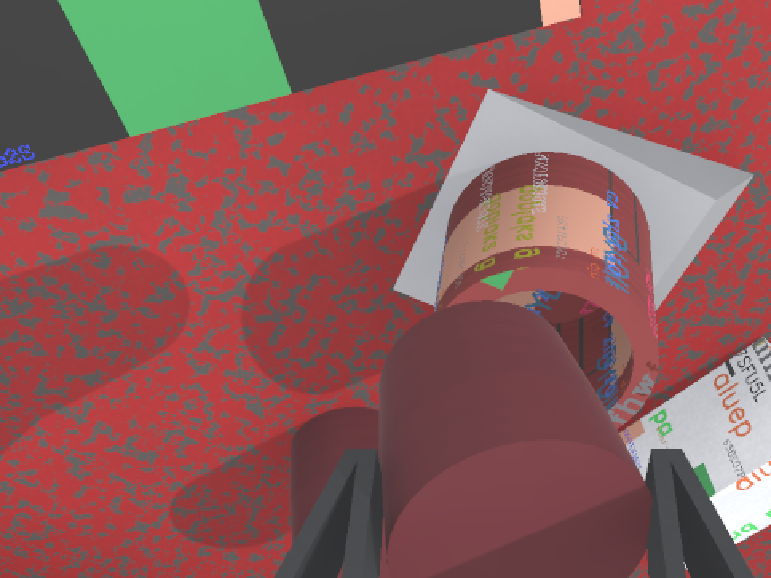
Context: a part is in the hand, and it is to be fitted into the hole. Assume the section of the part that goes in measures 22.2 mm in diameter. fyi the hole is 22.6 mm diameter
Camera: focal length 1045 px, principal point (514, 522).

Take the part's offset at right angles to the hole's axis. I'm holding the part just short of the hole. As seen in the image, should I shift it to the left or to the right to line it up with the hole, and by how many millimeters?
To the right, 7.3 mm
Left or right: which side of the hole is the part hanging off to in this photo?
left
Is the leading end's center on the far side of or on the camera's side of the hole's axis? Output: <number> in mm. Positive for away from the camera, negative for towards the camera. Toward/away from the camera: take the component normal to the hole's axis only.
-13.7
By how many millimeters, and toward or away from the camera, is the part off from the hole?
13.7 mm toward the camera.
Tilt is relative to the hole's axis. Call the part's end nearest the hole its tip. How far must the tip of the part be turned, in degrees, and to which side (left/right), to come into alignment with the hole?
14 degrees, right
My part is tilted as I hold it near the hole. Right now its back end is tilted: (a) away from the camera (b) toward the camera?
b
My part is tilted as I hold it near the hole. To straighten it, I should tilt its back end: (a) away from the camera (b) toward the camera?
a
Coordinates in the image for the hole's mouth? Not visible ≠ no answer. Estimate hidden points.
(542, 365)
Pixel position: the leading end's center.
(475, 384)
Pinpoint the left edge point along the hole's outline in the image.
(452, 358)
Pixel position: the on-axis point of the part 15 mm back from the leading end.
(504, 482)
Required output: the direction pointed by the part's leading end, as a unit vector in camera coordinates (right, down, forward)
[-0.20, -0.69, 0.69]
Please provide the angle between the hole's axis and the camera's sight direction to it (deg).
40
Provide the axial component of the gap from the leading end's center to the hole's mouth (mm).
20.3
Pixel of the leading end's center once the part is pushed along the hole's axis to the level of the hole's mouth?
(487, 268)
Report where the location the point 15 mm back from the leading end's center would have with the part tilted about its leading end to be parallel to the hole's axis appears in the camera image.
(464, 490)
